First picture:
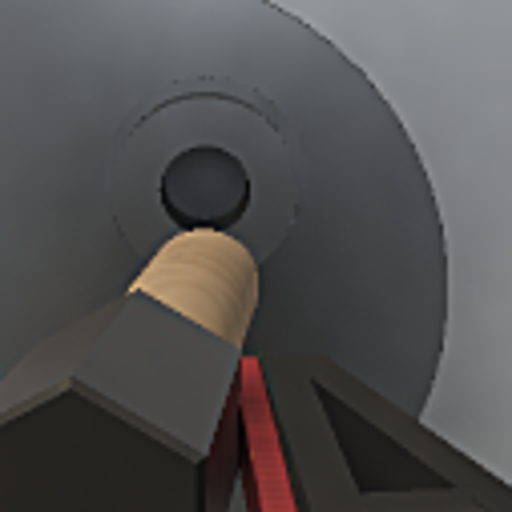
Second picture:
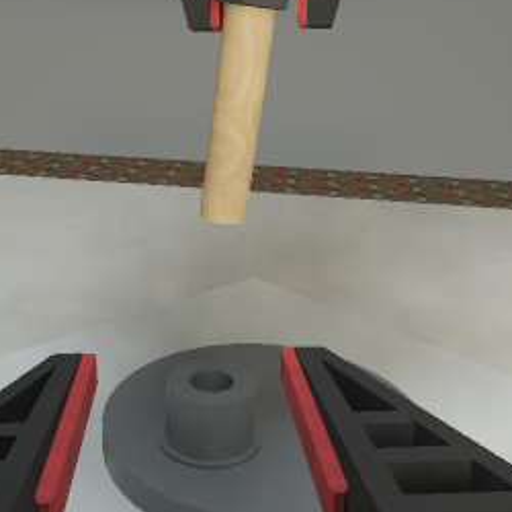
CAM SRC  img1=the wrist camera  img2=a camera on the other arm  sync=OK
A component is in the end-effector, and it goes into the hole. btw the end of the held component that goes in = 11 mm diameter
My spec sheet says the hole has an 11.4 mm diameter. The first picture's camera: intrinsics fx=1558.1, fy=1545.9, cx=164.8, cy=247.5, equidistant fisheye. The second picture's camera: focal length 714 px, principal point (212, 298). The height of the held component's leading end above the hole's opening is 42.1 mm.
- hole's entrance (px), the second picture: (211, 381)
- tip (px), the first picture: (203, 284)
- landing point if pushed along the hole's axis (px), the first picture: (204, 226)
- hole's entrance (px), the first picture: (205, 190)
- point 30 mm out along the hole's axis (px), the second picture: (215, 270)
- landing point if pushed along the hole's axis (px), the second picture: (216, 373)
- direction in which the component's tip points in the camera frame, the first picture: [0.12, -0.15, 0.98]
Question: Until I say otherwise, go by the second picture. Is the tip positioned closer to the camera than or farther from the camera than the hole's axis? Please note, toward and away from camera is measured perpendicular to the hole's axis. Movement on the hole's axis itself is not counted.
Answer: farther
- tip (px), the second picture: (222, 217)
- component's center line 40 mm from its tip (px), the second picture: (246, 41)
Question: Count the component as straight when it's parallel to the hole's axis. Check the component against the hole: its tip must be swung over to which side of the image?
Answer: Right
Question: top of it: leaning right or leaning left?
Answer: right
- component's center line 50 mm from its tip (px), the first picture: (133, 412)
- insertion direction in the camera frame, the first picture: [0.03, -0.15, 0.99]
